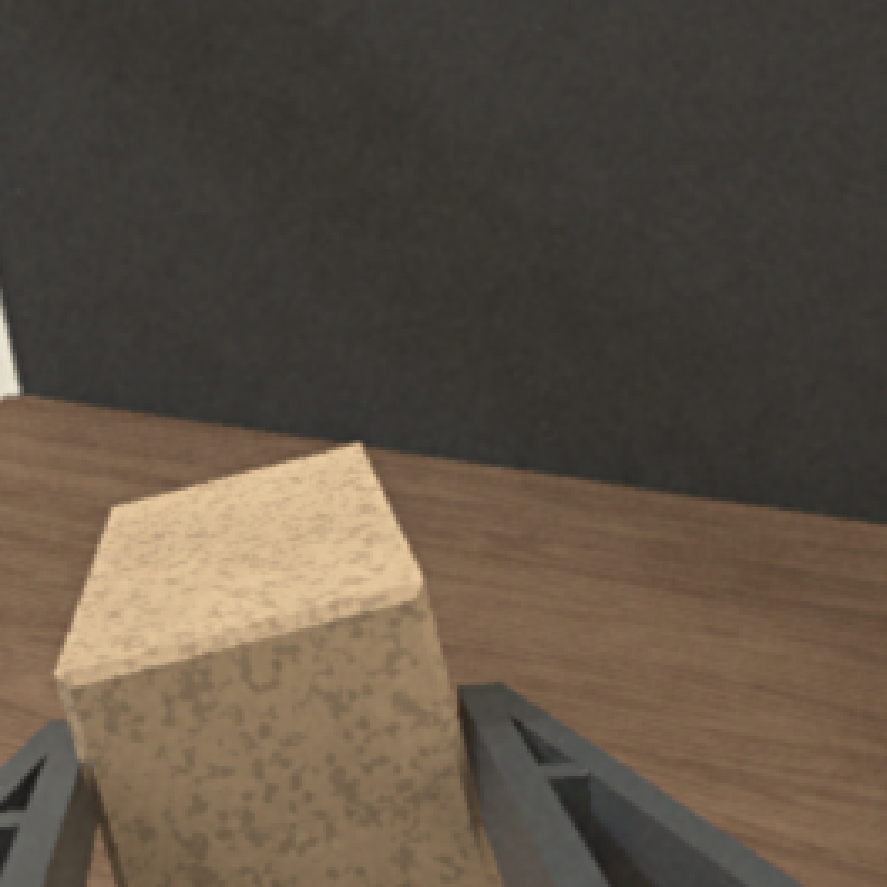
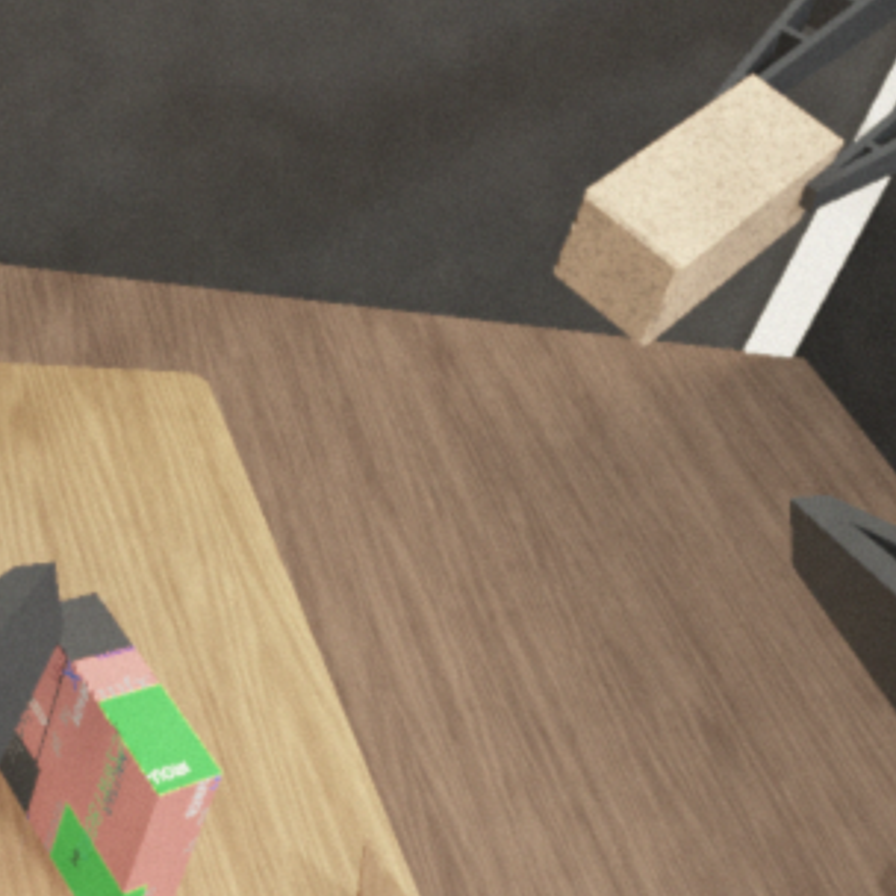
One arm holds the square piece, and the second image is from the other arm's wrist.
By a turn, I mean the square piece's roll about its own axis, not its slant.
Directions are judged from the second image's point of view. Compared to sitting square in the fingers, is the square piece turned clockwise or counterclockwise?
Clockwise
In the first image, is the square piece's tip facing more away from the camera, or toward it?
Away
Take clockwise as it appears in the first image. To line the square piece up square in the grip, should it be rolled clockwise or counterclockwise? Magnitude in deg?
Clockwise, 10°
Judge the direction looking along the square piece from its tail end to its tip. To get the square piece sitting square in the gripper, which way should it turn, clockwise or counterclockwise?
Clockwise
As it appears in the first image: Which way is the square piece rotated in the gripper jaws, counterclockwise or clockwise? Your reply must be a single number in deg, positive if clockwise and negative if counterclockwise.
-10
